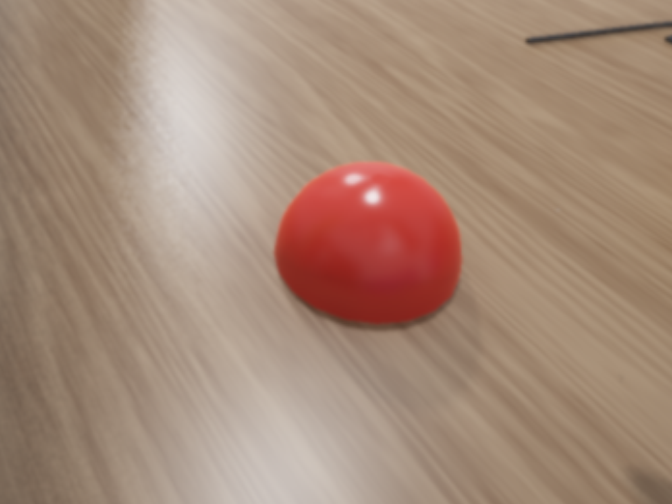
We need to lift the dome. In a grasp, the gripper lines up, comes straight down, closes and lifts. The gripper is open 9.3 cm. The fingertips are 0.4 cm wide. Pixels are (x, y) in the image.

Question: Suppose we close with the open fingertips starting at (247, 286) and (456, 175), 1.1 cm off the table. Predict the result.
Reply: It's held firmly, and lifts cleanly.
